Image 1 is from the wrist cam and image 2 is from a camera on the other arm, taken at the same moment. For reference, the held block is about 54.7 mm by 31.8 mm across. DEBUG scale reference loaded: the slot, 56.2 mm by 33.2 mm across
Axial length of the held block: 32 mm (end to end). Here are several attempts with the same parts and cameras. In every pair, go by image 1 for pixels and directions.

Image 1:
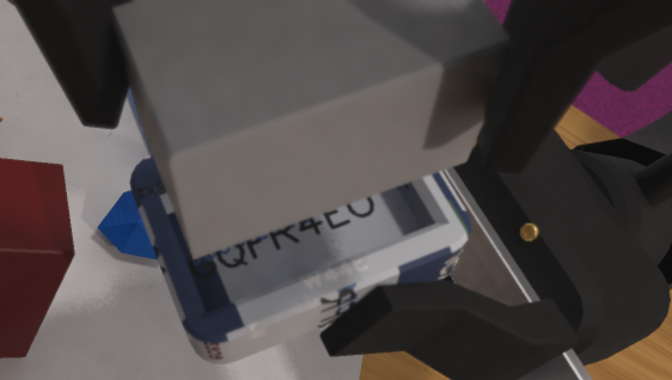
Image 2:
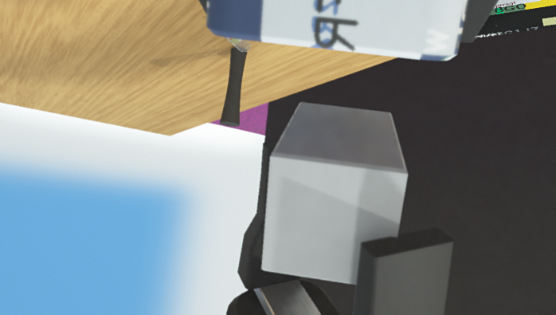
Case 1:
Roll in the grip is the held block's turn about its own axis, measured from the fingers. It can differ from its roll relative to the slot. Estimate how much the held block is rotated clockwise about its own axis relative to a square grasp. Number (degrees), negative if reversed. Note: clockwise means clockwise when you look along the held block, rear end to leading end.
-31

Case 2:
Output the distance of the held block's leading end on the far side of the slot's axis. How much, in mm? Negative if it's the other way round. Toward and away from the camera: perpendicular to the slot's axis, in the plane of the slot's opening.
-3.0

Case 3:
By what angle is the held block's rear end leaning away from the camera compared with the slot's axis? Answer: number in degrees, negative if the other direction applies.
0

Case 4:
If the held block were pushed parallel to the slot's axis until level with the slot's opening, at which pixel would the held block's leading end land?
[299, 215]

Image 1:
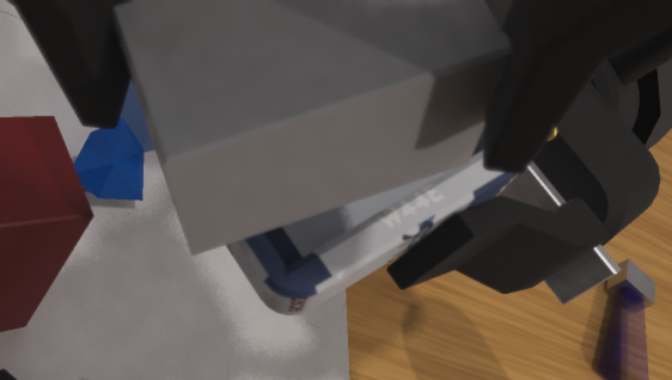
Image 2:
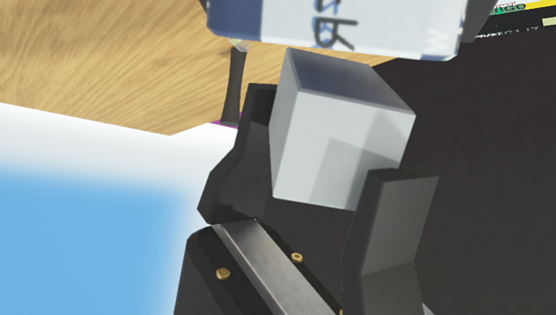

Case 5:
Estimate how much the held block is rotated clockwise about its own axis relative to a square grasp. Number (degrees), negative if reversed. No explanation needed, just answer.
-29

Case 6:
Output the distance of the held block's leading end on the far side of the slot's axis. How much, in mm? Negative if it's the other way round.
-12.4

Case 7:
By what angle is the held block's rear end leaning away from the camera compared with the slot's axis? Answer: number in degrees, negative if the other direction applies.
+5

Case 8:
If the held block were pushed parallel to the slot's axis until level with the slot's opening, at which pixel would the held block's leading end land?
[294, 175]
